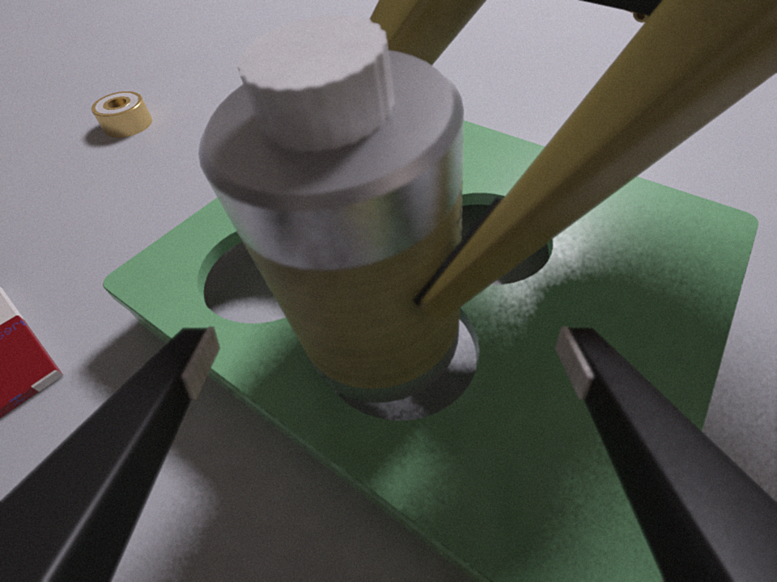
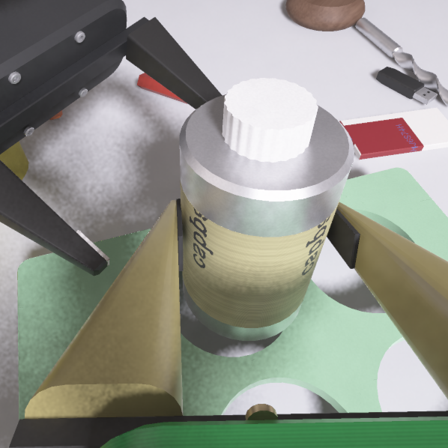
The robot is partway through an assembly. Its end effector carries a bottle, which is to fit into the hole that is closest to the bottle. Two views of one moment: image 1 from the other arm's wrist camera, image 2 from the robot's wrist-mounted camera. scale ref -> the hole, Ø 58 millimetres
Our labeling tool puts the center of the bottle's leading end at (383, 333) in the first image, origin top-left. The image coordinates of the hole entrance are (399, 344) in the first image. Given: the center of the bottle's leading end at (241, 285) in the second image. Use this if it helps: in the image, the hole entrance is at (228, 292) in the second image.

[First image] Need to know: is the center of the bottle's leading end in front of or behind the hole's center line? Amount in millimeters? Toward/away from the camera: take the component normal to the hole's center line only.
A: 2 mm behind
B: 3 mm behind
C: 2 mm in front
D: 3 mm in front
B

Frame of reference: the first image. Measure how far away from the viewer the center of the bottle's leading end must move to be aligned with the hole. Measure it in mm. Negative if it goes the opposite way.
-3

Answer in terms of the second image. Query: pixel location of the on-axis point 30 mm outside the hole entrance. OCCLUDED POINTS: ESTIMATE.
(231, 260)

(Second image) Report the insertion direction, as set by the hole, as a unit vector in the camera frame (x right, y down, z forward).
[0.05, 0.65, 0.75]

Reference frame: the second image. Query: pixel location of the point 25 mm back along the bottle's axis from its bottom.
(246, 253)

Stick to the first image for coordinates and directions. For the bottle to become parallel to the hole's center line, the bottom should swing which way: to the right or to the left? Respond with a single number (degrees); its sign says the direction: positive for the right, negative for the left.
-5

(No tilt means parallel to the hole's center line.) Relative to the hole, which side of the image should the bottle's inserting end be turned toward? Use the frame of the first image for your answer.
Left

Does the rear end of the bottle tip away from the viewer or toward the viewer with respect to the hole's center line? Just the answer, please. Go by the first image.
Toward

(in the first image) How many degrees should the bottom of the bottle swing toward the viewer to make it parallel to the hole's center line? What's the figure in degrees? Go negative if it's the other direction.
+2

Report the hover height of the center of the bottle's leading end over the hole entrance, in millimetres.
2

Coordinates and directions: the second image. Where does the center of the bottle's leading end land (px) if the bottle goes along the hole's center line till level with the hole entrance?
(241, 288)

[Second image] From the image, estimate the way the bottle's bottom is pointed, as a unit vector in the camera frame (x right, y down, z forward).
[0.02, 0.72, 0.69]

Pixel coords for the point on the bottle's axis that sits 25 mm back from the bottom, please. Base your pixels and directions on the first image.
(373, 293)

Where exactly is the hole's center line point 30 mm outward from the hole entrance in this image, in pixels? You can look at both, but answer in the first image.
(398, 294)

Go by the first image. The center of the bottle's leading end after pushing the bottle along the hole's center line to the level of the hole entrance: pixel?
(383, 337)

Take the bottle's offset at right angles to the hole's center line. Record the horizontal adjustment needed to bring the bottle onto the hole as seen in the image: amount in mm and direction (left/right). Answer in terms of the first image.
6 mm right

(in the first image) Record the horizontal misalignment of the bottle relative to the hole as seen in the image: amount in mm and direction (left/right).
6 mm left

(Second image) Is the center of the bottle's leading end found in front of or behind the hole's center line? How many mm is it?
3 mm behind

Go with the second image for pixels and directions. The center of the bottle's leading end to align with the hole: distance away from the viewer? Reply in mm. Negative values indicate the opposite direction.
-3
